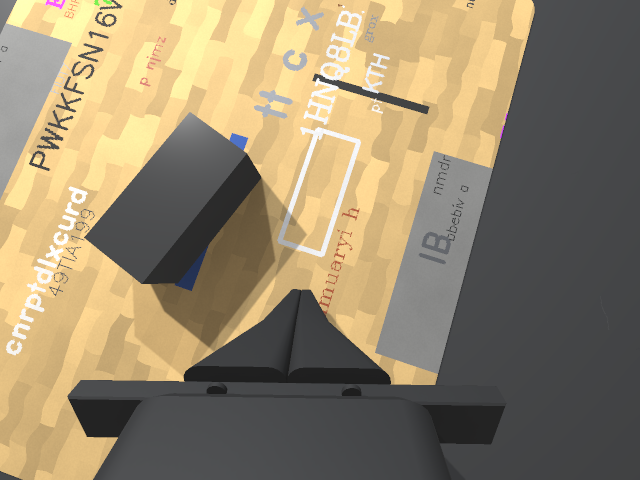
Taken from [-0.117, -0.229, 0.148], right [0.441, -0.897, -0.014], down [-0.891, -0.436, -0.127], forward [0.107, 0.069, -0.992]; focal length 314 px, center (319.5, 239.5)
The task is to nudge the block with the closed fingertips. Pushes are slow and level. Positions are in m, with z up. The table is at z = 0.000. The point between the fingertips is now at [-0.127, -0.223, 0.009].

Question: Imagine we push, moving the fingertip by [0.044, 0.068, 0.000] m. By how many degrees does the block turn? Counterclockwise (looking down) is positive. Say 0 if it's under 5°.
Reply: 40

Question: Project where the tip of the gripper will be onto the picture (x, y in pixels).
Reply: [214, 141]

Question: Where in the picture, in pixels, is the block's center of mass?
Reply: [183, 204]
